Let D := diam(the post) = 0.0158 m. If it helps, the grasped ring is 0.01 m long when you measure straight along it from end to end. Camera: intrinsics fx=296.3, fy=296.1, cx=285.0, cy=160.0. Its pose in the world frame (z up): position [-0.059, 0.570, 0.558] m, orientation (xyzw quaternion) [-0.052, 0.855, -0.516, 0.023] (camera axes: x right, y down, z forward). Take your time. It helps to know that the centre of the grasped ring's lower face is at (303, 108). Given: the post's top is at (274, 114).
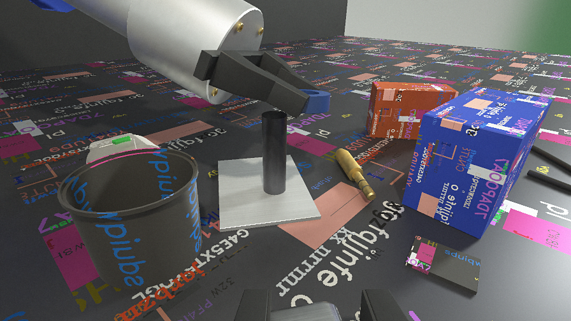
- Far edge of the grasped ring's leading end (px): (302, 104)
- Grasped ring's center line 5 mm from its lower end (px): (304, 100)
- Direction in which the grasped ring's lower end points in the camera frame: [-0.04, 0.93, 0.35]
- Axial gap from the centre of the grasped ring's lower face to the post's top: 4 mm
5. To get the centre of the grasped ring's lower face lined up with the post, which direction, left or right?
Left
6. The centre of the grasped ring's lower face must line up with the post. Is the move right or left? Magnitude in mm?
Left, 18 mm
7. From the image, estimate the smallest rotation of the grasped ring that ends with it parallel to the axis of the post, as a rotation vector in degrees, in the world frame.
[-7, 1, 0]
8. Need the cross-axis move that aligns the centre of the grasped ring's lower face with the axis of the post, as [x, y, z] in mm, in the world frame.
[17.9, 3.0, 0.0]
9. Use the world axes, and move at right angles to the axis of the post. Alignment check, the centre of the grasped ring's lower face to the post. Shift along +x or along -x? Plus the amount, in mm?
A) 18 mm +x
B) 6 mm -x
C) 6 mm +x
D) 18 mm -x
A
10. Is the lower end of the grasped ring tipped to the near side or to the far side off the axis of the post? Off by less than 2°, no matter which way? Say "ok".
Near side
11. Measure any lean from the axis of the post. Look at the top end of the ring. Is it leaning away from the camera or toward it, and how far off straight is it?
Away from the camera, 7 degrees
